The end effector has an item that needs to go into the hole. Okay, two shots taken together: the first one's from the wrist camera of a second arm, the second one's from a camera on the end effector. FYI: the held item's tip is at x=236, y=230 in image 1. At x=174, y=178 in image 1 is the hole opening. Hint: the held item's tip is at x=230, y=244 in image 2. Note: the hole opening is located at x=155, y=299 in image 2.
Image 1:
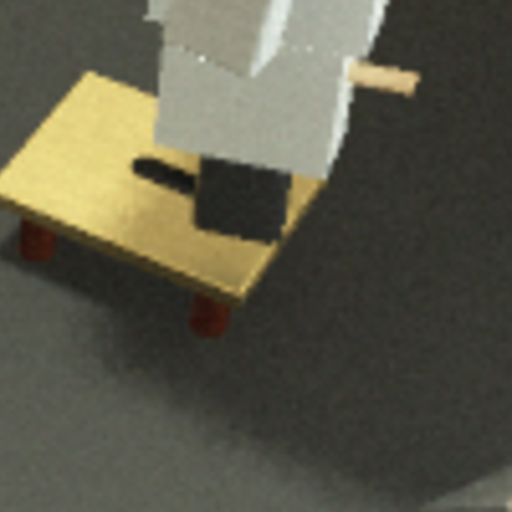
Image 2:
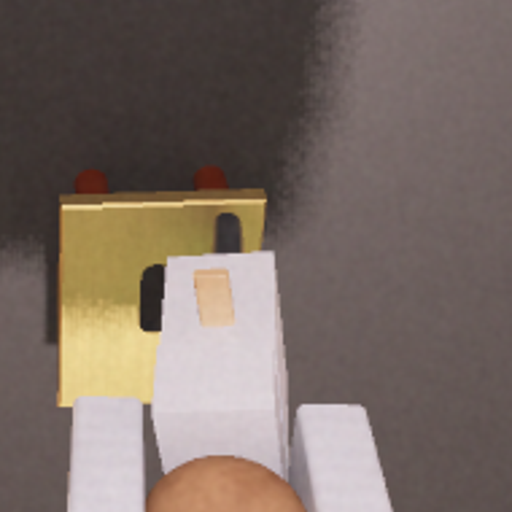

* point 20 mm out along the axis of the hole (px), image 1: x=190, y=67
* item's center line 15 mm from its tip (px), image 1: x=250, y=130
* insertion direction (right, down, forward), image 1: [0.02, 0.72, 0.70]
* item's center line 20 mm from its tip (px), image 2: x=228, y=351
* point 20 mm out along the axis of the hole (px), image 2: x=175, y=395
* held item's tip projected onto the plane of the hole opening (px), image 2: x=224, y=224
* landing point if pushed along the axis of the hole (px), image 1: x=232, y=255

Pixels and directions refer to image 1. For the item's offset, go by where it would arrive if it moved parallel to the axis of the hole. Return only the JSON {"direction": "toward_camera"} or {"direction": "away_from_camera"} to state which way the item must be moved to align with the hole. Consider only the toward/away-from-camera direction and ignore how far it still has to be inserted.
{"direction": "away_from_camera"}

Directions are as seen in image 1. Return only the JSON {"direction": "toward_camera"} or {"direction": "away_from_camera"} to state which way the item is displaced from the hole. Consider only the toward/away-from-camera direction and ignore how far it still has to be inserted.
{"direction": "toward_camera"}

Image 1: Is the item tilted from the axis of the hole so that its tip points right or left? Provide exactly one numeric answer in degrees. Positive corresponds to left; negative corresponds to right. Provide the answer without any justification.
-2

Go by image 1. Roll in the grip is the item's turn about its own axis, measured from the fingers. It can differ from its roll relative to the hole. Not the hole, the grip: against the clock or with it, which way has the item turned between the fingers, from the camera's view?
against

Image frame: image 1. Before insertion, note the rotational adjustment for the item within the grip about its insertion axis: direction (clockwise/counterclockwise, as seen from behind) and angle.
Clockwise, 11°

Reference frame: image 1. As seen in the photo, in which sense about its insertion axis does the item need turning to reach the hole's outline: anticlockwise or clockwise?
clockwise

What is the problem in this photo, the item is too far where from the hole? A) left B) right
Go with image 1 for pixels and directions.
B

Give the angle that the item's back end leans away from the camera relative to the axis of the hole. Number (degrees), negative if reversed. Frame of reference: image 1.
12

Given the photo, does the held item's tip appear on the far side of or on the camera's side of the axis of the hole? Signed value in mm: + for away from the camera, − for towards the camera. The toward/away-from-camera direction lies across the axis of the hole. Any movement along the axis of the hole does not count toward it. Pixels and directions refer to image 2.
-10.0

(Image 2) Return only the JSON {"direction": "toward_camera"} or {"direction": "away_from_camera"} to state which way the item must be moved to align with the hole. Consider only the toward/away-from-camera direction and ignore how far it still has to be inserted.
{"direction": "away_from_camera"}
